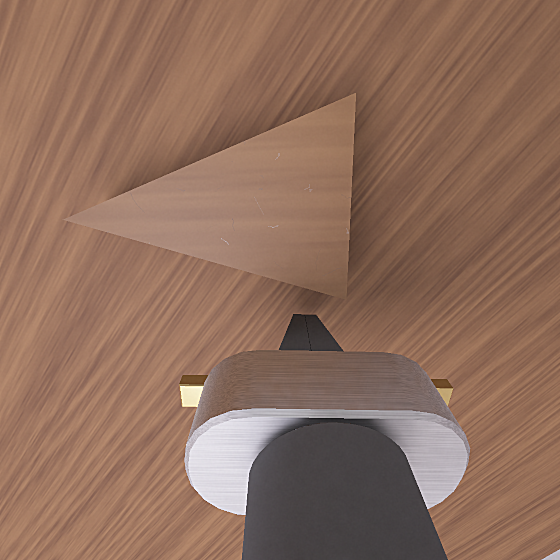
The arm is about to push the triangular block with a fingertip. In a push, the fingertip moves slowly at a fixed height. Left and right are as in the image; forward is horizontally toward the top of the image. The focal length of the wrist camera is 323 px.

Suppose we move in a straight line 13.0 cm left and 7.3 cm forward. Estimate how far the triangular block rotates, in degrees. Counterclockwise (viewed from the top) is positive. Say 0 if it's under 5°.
0
